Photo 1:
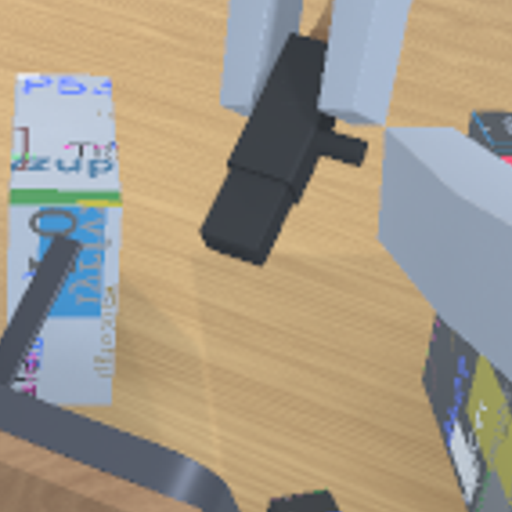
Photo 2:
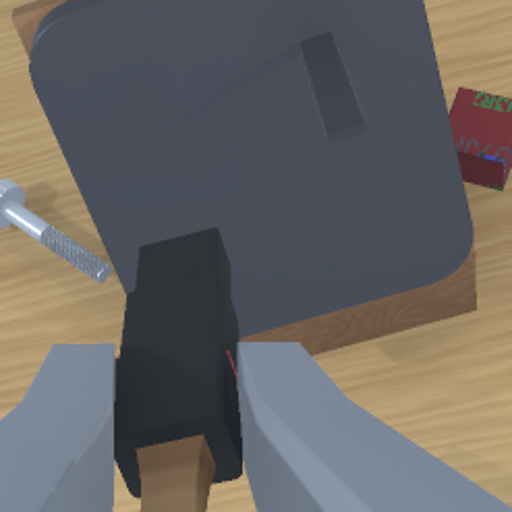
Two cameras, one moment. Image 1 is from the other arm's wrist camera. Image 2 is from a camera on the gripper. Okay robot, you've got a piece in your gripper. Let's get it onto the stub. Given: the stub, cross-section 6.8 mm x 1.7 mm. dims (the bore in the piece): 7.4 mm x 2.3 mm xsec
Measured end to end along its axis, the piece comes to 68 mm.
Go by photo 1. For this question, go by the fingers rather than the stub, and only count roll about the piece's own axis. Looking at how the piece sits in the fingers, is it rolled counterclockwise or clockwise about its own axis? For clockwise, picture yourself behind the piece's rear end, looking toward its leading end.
Counterclockwise

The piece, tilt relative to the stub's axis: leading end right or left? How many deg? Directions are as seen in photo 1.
Left, 1.4°

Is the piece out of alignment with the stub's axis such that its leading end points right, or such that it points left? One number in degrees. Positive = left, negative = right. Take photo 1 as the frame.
1.4

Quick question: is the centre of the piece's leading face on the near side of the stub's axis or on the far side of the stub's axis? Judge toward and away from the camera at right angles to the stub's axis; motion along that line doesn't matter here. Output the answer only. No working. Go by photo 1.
Near side

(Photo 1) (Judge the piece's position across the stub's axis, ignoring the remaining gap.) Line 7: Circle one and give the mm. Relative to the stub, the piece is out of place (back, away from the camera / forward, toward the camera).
Forward, toward the camera, 5.6 mm

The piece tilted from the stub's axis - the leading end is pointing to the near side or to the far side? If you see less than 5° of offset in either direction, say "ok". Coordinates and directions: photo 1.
ok

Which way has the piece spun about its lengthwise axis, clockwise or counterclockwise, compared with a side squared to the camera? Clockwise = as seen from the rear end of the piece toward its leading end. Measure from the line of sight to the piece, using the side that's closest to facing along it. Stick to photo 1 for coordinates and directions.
Clockwise

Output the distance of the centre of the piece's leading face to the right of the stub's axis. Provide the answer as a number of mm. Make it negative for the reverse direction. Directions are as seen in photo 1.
30.4
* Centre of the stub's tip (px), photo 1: (69, 239)
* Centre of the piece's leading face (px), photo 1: (230, 250)
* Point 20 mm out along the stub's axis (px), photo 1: (110, 158)
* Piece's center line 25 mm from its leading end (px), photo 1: (280, 146)
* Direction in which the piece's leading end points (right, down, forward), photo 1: [-0.47, 0.81, -0.34]
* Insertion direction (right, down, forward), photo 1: [-0.45, 0.80, -0.40]
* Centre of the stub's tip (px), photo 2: (347, 133)
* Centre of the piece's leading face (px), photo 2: (185, 256)
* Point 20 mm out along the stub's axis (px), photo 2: (368, 196)
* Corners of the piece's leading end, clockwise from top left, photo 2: (138, 246), (217, 225), (231, 267), (154, 286)
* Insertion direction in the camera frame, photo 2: [-0.01, -0.58, 0.81]
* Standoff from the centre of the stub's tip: 11.0 mm
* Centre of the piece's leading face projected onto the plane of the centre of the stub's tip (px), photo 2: (182, 221)
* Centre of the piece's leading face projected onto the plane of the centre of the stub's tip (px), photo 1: (209, 297)
